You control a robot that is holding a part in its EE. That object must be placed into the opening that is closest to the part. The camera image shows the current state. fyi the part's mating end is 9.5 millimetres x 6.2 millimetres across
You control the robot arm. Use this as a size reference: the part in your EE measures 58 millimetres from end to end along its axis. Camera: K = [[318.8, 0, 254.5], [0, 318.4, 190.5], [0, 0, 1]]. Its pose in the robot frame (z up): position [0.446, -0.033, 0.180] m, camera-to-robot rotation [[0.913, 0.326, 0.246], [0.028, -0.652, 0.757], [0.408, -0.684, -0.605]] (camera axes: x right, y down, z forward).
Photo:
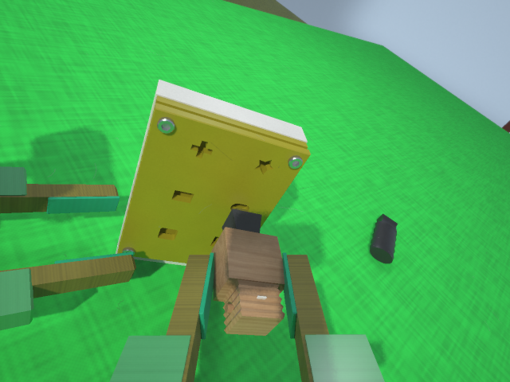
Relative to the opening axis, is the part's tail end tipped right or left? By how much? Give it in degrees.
0°
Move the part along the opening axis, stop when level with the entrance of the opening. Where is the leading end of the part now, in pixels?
(239, 208)
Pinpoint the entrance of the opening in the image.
(239, 208)
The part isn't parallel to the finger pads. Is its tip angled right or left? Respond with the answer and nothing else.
left
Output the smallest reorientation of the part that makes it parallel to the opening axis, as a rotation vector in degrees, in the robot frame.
[0, 0, 0]
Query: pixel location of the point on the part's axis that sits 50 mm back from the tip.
(252, 305)
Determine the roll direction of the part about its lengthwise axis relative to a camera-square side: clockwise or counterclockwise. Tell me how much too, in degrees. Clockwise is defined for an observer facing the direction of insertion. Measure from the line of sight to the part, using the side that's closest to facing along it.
clockwise, 27°
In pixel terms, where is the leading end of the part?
(240, 212)
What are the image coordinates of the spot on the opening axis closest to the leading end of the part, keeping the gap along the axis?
(240, 212)
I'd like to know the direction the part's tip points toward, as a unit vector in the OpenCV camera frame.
[-0.13, -0.70, 0.71]
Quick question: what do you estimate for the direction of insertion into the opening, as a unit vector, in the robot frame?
[-0.17, 0.99, 0.00]
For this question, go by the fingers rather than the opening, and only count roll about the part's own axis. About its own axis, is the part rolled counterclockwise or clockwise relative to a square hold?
clockwise
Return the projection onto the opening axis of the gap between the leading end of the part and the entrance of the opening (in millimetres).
3 mm
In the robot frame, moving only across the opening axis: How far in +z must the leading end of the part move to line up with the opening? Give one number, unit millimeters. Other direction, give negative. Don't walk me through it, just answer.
0
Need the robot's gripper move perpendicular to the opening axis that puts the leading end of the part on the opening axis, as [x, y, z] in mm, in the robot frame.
[0.0, 0.0, 0.0]
